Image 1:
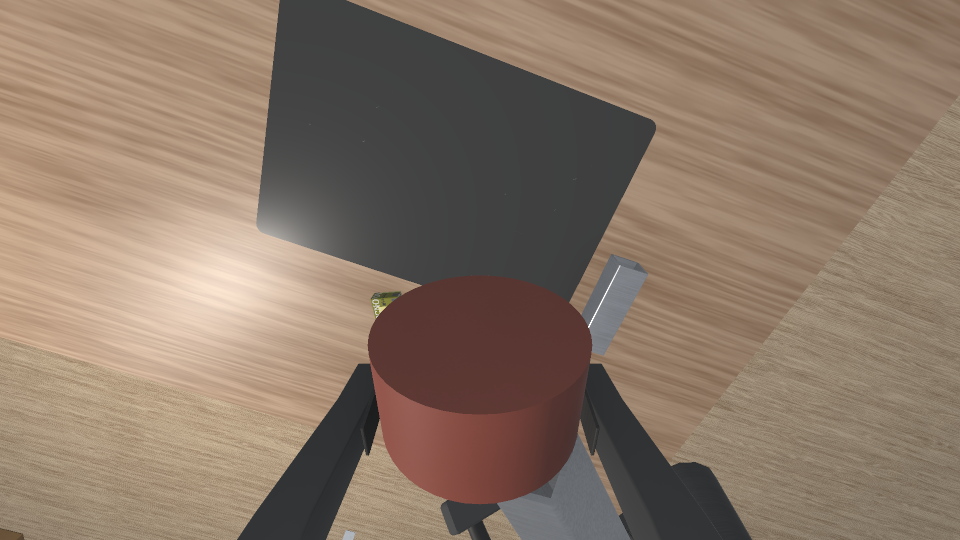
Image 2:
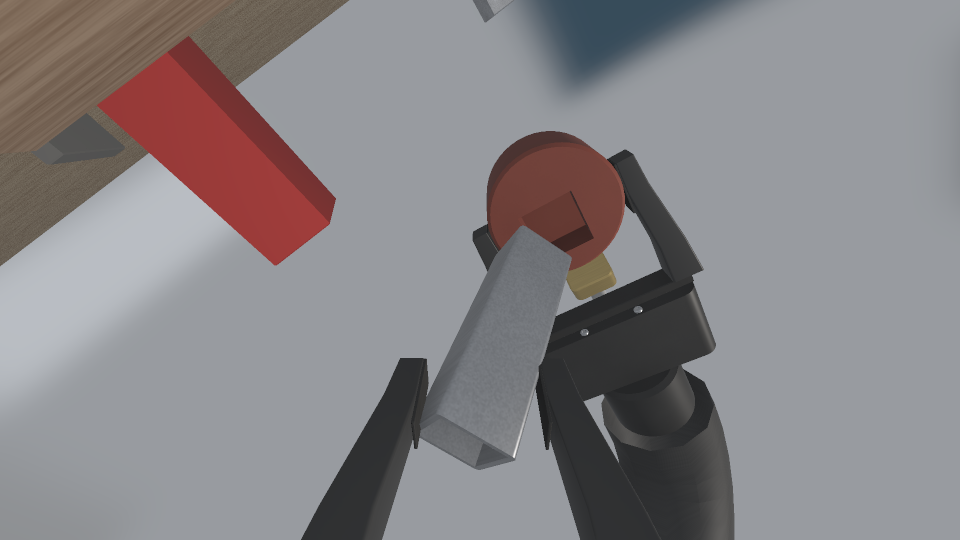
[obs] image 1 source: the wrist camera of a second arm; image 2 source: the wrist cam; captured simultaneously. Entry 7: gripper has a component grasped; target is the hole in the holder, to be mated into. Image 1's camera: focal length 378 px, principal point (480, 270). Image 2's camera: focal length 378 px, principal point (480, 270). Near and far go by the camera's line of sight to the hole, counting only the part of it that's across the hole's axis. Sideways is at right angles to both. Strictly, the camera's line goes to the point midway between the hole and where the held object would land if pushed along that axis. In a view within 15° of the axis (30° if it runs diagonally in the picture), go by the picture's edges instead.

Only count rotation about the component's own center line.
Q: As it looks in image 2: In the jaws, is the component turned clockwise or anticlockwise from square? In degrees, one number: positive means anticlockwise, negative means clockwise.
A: -27
